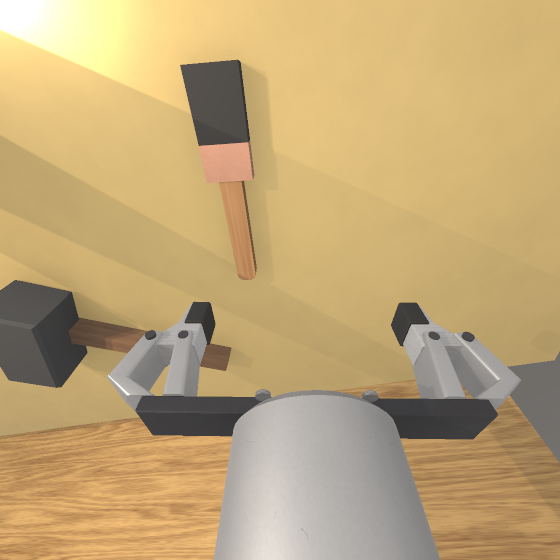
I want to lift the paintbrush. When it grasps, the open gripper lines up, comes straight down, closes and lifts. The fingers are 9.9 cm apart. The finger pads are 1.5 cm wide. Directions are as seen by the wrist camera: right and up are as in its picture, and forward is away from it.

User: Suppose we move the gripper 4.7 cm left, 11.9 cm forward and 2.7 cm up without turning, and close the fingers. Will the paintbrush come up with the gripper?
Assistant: Yes

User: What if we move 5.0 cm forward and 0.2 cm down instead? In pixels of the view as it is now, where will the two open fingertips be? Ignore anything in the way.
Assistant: (231, 307) and (363, 308)

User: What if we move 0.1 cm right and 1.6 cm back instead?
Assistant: (207, 318) and (412, 318)
